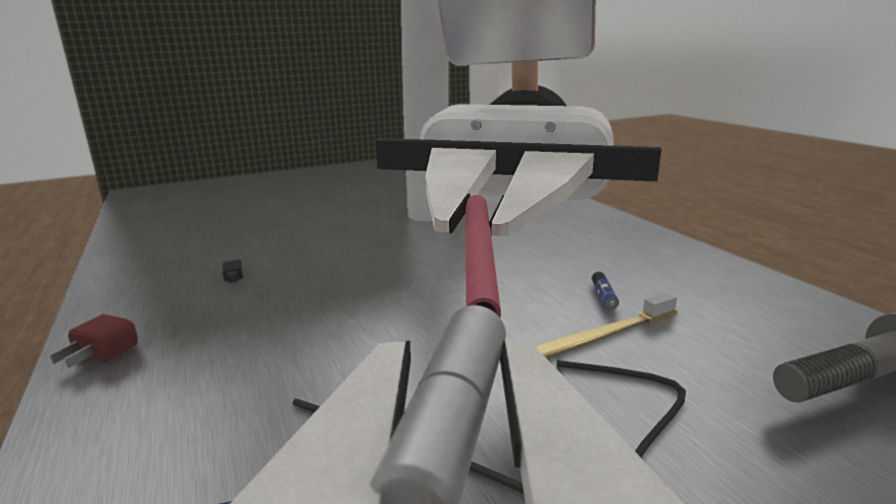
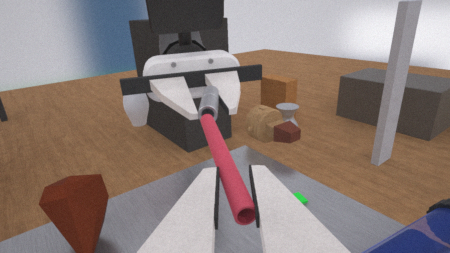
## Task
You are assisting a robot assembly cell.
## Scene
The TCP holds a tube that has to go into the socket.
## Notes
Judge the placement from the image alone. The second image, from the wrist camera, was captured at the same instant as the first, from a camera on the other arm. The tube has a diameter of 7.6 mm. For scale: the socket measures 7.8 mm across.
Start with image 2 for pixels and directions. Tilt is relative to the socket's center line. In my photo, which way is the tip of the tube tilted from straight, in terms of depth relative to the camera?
Away from the camera
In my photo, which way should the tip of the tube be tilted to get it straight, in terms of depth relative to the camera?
Toward the camera
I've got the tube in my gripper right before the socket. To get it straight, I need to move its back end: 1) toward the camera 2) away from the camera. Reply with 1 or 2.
2
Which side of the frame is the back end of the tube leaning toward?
Right
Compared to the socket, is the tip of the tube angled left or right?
Left.
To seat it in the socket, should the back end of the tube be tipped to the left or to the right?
left
